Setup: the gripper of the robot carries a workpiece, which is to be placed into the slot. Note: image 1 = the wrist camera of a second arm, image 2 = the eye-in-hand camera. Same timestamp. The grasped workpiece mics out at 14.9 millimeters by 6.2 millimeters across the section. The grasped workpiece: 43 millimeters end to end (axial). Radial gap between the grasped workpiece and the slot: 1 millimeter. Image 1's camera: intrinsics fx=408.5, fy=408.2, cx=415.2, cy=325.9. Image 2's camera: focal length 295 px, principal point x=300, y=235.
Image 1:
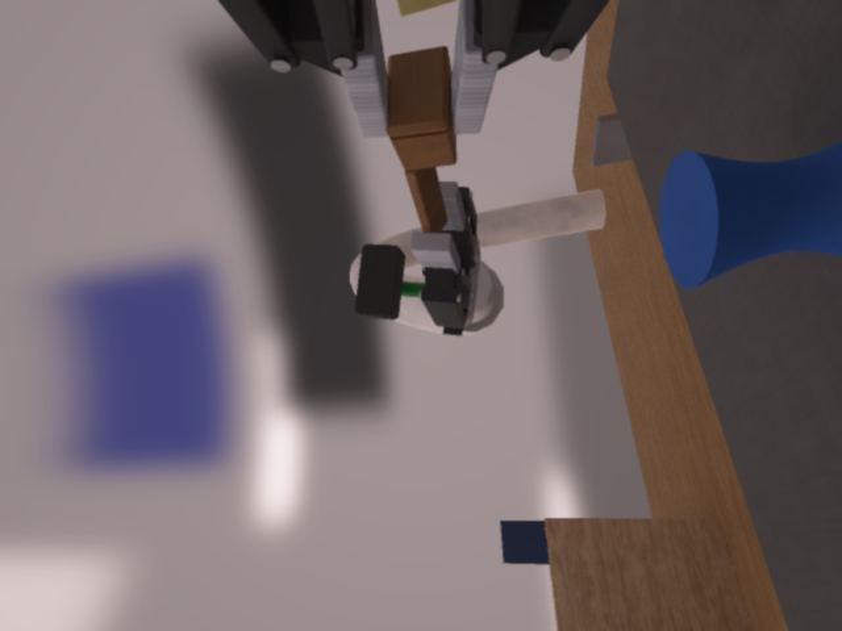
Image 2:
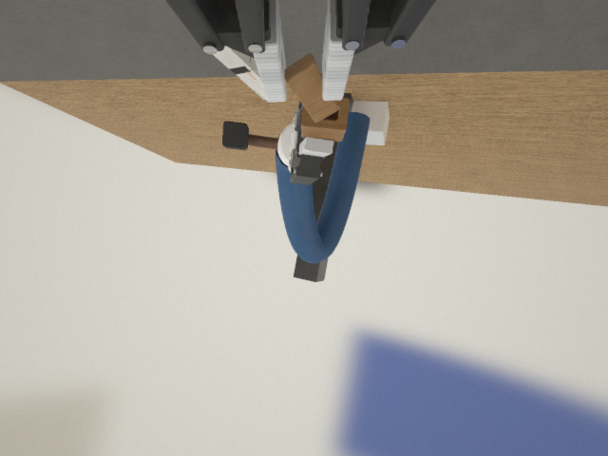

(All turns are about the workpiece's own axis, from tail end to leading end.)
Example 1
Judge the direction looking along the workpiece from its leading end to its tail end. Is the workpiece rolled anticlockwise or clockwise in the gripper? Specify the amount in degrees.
21 degrees clockwise
